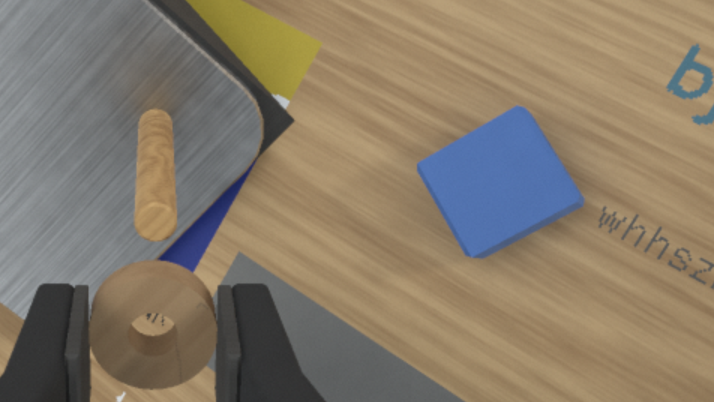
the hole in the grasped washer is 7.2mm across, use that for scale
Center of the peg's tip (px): [155, 223]
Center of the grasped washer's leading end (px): [153, 314]
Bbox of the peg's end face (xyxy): [137, 206, 174, 240]
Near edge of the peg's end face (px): [155, 206]
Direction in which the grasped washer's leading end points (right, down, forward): [0.00, -0.38, 0.93]
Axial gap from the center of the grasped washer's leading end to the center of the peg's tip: 10.5 mm
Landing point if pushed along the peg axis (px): [153, 281]

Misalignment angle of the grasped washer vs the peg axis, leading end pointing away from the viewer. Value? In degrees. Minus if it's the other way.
0

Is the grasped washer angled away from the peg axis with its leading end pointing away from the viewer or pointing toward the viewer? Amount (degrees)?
0°

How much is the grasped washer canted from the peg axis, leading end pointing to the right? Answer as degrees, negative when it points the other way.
0

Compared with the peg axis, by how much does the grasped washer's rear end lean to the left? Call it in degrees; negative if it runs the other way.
0

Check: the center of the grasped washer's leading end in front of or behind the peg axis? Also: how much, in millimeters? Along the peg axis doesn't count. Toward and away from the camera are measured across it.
Behind, 10.1 mm
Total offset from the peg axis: 10.1 mm
